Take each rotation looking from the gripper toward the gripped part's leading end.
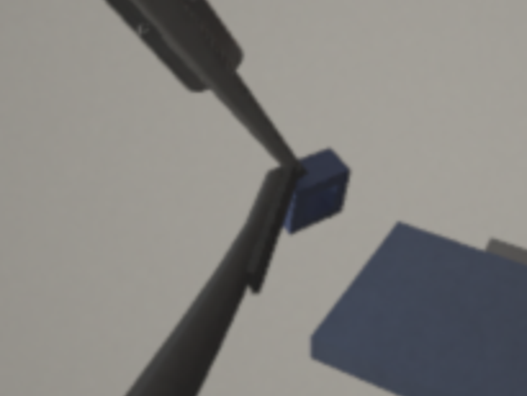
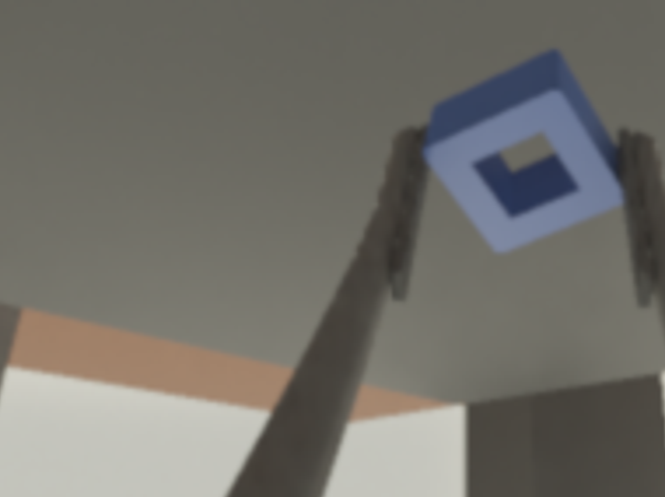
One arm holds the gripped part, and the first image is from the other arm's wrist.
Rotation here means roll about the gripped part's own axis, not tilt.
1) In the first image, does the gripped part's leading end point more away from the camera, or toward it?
toward

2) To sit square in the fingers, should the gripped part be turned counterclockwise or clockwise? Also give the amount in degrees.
30° clockwise
